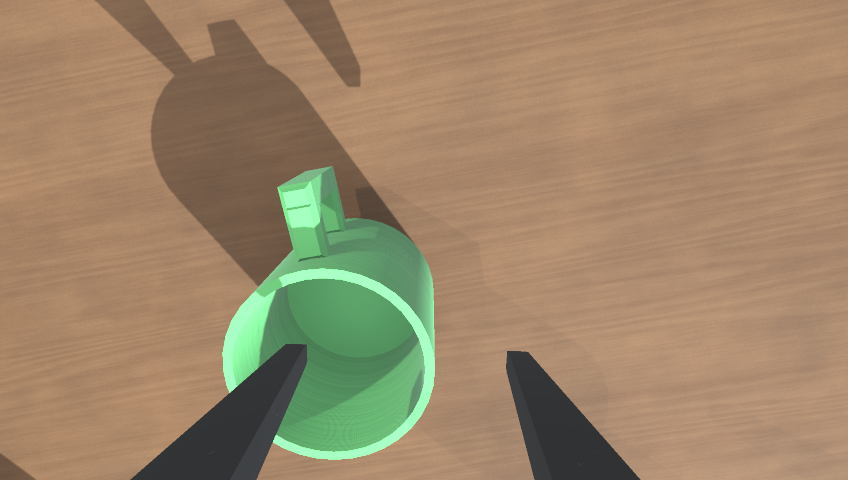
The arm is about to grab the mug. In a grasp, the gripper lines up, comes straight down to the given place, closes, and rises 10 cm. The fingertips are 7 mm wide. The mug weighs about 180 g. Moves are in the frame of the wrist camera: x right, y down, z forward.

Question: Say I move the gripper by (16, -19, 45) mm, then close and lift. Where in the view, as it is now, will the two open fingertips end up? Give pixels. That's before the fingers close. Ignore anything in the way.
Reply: (372, 280) and (528, 285)

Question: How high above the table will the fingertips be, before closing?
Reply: 44 mm

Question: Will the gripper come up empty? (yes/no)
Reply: no
